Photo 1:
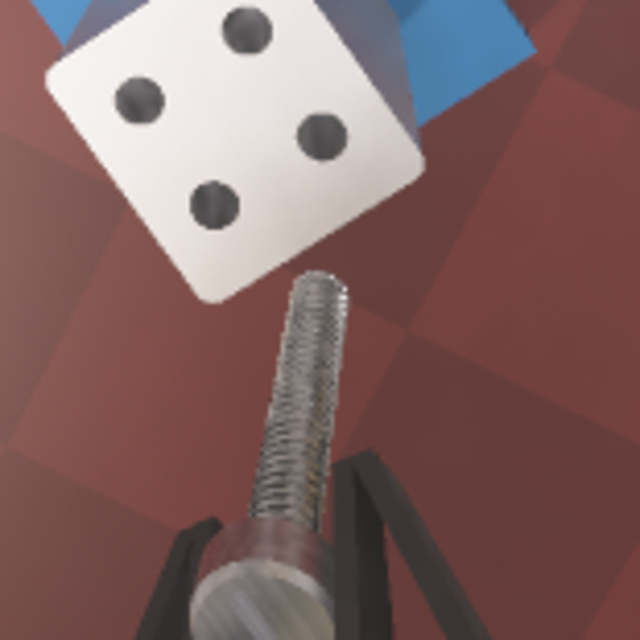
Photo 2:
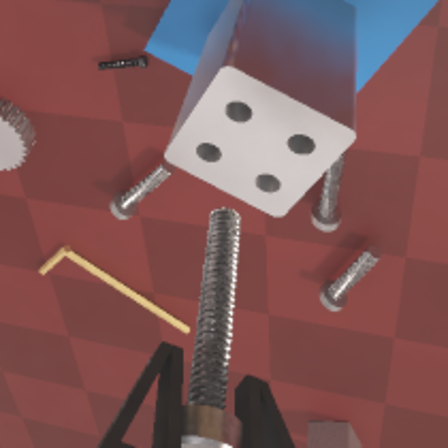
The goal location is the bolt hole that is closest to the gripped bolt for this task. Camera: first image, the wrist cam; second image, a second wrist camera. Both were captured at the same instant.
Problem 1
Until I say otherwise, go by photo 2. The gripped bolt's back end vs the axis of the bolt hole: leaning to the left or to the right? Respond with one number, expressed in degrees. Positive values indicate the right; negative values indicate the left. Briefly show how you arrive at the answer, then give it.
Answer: Leading end at (225, 216)
30 mm back along its center line: (207, 393)
If it were straight, that would be at (187, 384)
The difference has a component of 21.9 px to the right
At about 6.74 px/mm, that's 21.9 / 6.74 = 3.2 mm
Its back end leans asin(3.2 / 30) = 6° that way, so its leading end points to the left
So: 6
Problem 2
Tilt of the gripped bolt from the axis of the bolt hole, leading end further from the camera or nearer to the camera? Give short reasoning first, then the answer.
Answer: If it were straight, the gripped bolt would be seen about 53° from end-on
It's seen about 56° from end-on
Its back end leans 56 - 53 = 3° further from the camera, so its leading end points nearer to the camera
So: nearer
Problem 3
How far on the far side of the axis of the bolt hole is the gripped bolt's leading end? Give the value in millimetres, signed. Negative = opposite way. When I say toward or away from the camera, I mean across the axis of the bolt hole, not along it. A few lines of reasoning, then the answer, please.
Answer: Photo 2: leading end at (225, 216), bolt hole at (238, 111)
Photo 1: leading end at (320, 295), bolt hole at (322, 136)
Let g be the gap along the axis, d the offset away from photo 2's camera, and s the offset to the right in photo 2
s ≈ 2.5 mm
In photo 2 it looks 19.5 mm out along the axis: 0.7 g + 0.71 d - 0.01 s = 19.5
In photo 1 it looks 15.5 mm out along the axis: 0.43 g - 0.56 d + 0.71 s = 15.5
Solving: g = 29.7 mm, d = -1.7 mm
So: -1.7
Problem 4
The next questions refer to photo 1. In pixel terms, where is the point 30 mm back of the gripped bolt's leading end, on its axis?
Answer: (281, 541)
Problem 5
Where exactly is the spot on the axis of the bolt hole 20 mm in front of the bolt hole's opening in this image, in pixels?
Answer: (321, 217)
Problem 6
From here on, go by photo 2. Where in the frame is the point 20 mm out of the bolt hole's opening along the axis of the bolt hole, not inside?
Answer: (221, 178)
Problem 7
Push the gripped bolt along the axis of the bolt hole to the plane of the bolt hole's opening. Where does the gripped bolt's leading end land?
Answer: (250, 109)
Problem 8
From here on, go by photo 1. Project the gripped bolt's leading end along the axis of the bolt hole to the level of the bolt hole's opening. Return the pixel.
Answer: (321, 159)
